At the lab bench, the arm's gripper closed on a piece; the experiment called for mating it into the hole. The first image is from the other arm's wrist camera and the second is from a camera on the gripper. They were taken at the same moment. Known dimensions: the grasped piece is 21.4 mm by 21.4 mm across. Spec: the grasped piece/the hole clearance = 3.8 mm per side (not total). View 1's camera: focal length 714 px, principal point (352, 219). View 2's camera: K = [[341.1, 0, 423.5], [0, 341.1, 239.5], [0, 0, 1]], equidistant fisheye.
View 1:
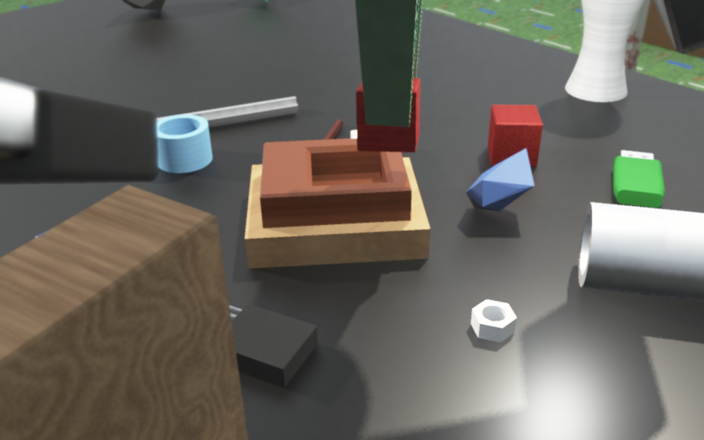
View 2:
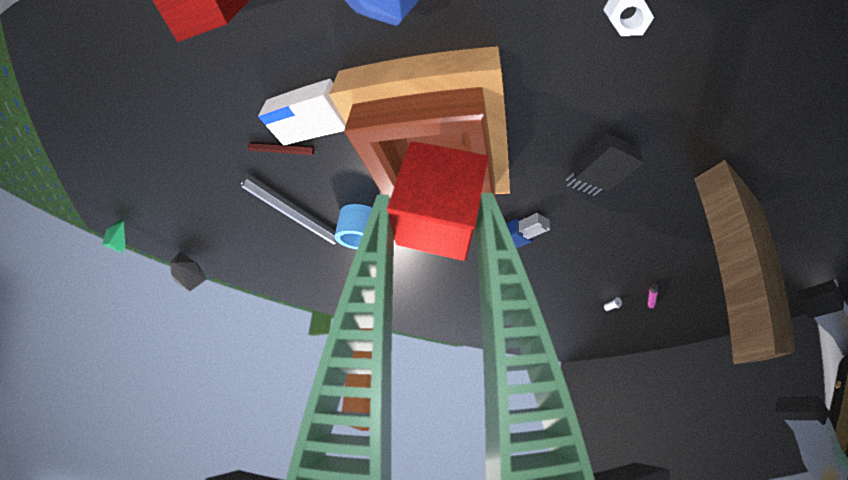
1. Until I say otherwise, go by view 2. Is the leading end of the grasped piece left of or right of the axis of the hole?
Right
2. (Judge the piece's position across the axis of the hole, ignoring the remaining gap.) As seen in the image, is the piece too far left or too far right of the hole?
Too far right
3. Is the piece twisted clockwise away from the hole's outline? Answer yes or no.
Yes
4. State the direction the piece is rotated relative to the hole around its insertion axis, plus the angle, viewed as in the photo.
clockwise, 12°
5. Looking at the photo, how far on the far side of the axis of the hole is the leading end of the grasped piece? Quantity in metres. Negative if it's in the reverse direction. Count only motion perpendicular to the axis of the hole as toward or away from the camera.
-0.0175
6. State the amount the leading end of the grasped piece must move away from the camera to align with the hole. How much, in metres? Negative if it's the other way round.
0.0175
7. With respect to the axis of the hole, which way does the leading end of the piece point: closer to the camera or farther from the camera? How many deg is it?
Closer, 2°
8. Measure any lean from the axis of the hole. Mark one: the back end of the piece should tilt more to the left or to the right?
right
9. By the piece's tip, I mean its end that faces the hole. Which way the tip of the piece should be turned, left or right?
It should be turned to the left.
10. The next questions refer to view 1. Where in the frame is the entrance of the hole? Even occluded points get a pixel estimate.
(347, 163)
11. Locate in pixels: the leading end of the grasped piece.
(389, 143)
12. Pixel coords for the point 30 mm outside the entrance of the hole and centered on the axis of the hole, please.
(346, 93)
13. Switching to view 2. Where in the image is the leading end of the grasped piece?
(448, 169)
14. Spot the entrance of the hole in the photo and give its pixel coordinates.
(428, 168)
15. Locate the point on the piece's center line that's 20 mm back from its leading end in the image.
(432, 229)
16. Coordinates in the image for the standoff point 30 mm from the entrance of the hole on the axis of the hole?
(421, 244)
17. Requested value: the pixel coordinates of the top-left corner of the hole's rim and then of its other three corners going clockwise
(377, 145), (463, 137), (474, 188), (401, 192)
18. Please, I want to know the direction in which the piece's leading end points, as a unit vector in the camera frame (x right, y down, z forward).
[0.25, -0.89, 0.39]
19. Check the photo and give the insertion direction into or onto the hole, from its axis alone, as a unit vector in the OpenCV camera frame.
[0.09, -0.90, 0.43]
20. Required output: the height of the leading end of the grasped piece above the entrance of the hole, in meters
0.0133 m
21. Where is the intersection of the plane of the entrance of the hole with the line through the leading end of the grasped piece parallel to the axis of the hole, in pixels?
(450, 136)
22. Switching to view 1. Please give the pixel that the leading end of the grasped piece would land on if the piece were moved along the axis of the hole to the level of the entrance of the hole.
(388, 174)
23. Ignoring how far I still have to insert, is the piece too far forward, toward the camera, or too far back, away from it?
It's too far forward.
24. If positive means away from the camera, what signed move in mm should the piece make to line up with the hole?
+9.1 mm
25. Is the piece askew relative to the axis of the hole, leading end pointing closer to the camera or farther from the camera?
Closer
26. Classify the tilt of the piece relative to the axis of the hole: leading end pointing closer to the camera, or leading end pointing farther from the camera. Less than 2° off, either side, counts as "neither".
Closer
